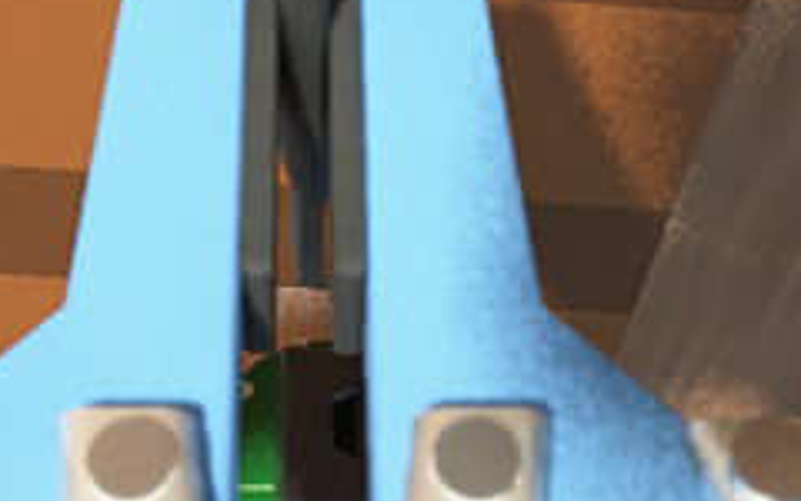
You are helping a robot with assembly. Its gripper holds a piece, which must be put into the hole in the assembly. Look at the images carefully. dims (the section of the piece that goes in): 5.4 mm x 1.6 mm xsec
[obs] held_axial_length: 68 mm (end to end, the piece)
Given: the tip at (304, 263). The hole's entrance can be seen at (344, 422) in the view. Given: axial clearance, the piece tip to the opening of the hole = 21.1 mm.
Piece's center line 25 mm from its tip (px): (304, 52)
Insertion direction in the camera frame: [-0.06, 0.76, 0.65]
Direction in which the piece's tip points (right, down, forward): [0.00, 0.72, 0.70]
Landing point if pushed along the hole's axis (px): (288, 421)
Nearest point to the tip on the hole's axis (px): (366, 265)
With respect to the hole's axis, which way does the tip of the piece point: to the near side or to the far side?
Far side
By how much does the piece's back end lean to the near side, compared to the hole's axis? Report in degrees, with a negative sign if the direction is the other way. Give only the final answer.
4
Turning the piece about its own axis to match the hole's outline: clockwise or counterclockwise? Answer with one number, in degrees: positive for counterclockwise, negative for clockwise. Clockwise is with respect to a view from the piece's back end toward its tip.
-12
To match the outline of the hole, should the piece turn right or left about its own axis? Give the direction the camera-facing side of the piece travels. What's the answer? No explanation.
Left
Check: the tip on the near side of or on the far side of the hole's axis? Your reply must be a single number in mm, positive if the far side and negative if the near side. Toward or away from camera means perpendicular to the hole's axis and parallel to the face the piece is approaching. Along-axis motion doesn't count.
-0.6
